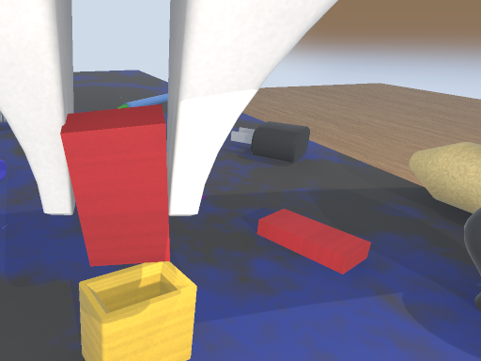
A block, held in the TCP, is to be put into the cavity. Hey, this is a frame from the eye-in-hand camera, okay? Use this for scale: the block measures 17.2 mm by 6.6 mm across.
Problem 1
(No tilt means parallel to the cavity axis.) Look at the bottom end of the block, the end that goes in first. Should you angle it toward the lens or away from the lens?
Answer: toward

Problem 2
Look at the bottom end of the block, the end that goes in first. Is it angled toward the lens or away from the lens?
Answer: away

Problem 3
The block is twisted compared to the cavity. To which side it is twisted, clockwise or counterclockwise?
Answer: Clockwise

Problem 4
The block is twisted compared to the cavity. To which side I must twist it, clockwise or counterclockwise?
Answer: Counterclockwise

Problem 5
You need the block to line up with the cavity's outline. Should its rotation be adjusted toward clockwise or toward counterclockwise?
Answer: It should be adjusted toward counterclockwise.

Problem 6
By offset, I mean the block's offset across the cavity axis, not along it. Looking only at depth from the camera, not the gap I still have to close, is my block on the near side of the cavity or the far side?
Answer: It's on the near side.

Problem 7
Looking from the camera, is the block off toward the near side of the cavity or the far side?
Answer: Near side

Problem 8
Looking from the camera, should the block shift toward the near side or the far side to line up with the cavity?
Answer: Far side

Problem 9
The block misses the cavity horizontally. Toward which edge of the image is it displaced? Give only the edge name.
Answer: left

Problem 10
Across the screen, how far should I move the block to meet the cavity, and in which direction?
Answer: 2.0 mm to the right

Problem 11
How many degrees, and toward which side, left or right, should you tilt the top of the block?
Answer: 5 degrees, right

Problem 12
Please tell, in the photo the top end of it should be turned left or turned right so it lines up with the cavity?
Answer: right
